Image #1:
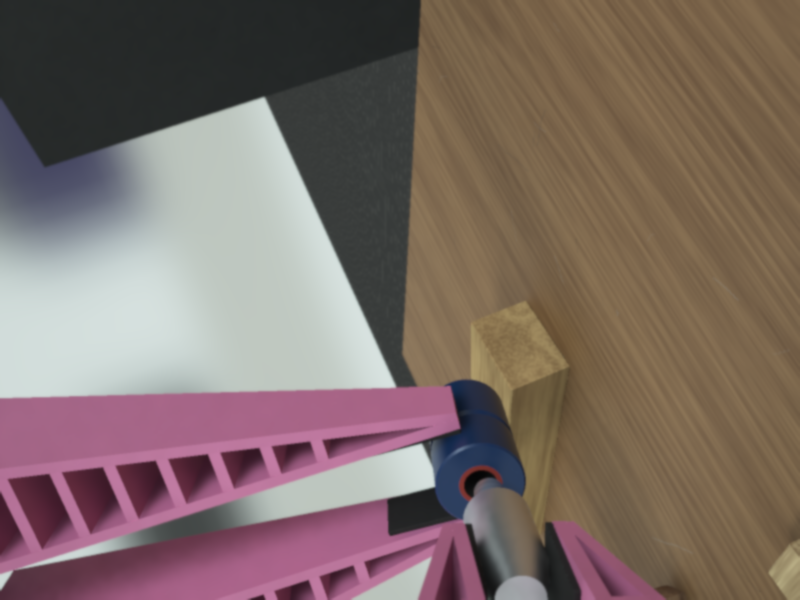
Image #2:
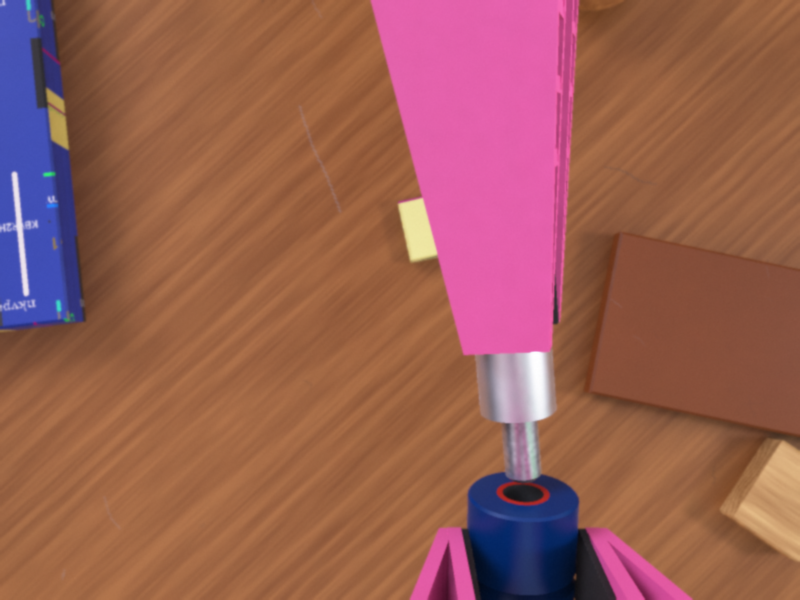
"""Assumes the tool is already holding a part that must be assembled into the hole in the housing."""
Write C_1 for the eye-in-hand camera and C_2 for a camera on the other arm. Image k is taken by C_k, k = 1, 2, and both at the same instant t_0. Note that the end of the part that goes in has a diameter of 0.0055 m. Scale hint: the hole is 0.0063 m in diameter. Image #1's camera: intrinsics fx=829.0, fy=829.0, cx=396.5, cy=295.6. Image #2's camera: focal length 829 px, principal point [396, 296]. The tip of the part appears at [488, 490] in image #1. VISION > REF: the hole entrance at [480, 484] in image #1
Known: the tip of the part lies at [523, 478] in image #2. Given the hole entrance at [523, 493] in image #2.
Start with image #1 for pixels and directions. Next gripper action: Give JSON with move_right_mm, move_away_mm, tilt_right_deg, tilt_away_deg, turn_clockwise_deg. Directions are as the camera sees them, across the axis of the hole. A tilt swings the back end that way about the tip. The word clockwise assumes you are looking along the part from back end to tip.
{"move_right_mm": -1.2, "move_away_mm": -0.2, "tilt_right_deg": -1, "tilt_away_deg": 6, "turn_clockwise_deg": 0}
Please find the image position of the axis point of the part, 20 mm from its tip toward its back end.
[505, 546]
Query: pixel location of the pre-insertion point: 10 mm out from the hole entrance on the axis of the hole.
[487, 515]
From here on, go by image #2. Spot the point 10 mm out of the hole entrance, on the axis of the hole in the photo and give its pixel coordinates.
[525, 431]
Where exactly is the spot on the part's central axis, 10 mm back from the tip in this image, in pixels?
[518, 416]
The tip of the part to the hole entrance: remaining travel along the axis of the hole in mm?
2.0 mm
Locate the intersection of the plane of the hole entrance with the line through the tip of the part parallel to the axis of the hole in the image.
[523, 489]
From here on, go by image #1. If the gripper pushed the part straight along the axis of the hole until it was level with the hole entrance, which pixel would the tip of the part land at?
[487, 484]
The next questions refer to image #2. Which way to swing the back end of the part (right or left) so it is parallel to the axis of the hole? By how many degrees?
6° right
